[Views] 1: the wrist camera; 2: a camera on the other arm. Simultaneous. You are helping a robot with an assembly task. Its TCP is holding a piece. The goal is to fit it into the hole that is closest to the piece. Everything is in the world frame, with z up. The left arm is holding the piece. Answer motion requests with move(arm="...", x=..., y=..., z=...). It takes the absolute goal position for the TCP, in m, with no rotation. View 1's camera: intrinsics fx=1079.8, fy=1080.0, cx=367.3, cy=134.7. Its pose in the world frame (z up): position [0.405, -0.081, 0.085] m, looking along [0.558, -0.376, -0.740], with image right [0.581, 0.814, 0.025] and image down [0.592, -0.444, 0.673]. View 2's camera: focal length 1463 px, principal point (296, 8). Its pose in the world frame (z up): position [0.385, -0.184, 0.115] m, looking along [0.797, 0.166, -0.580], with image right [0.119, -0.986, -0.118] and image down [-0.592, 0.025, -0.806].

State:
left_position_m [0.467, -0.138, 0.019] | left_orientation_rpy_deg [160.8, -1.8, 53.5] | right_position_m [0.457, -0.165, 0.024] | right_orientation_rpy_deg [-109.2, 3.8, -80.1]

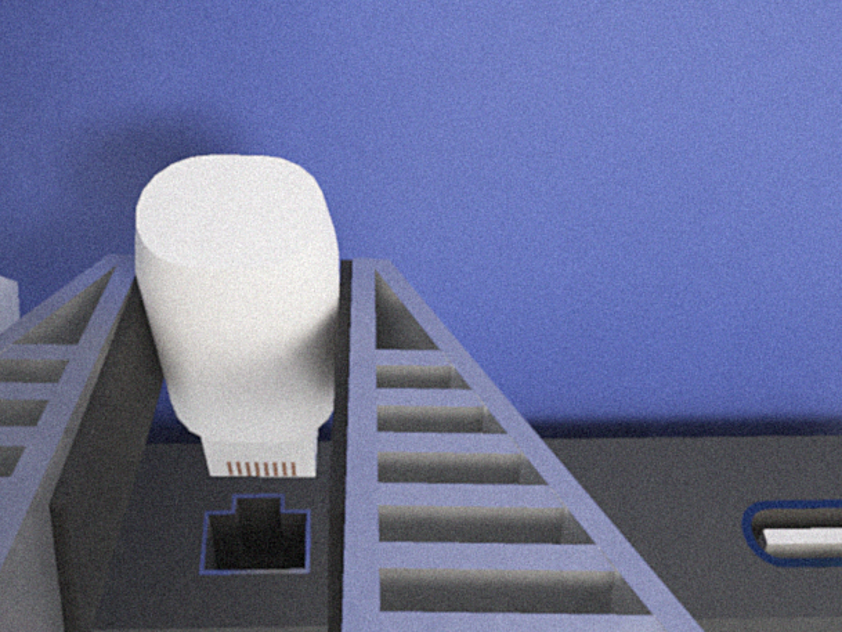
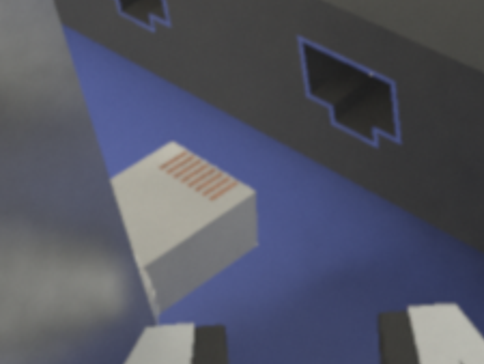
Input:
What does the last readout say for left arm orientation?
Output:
[160.8, -1.8, 53.5]
